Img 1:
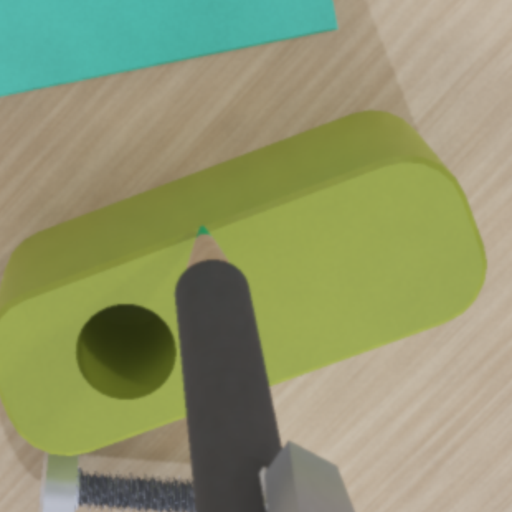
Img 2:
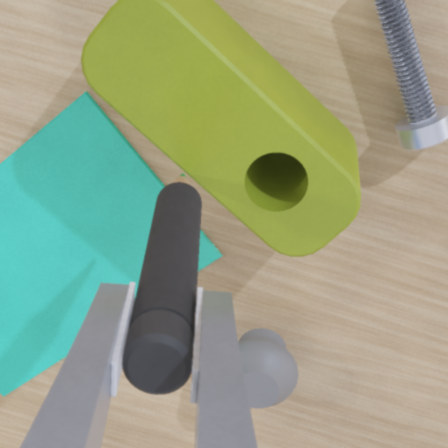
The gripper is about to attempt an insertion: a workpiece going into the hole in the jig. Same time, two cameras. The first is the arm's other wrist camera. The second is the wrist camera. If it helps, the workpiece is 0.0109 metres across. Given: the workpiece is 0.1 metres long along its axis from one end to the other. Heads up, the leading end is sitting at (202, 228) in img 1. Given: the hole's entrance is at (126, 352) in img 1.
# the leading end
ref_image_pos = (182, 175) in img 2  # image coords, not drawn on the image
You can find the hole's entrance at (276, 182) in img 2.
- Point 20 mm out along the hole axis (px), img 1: (124, 399)
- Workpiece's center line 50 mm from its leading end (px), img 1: (226, 387)
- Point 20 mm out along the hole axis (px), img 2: (271, 214)
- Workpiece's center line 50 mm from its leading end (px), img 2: (173, 246)
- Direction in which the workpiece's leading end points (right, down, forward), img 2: [0.08, -0.45, 0.89]
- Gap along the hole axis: 1.1 mm
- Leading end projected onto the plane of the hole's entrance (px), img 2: (183, 173)
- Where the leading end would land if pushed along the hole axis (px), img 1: (202, 226)
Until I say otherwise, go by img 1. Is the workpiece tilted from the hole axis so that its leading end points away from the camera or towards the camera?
Towards
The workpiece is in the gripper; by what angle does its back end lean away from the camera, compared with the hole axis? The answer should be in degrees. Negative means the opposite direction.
+8
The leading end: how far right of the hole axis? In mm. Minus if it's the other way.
+13.1
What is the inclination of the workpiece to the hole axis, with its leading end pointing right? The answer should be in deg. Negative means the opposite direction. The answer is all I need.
-1
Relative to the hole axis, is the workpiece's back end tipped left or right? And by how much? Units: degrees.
Right, 1 degree
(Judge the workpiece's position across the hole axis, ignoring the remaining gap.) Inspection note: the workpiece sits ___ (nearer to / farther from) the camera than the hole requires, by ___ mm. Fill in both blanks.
Nearer to, 20.4 mm
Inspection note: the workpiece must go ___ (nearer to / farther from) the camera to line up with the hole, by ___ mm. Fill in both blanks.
Farther from, 20.4 mm
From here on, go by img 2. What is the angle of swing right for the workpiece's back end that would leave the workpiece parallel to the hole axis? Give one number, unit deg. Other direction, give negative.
-5
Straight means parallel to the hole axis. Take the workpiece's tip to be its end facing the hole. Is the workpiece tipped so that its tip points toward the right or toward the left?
Its tip points toward the left.
